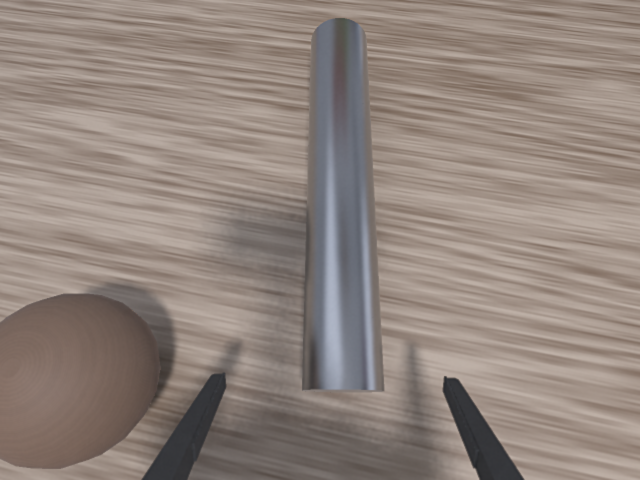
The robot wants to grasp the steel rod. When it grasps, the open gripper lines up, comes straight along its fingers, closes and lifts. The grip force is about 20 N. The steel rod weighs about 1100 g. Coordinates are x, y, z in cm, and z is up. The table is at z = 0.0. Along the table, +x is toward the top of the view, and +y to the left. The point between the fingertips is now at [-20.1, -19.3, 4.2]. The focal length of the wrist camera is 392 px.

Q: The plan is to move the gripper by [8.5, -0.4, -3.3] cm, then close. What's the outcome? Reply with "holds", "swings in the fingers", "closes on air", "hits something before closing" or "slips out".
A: holds

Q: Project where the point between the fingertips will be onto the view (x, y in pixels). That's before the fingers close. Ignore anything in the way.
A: [339, 197]

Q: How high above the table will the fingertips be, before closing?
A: 0.8 cm

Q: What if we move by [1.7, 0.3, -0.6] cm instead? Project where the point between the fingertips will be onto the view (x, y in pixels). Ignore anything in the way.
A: [323, 330]

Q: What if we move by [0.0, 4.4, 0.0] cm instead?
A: [195, 381]
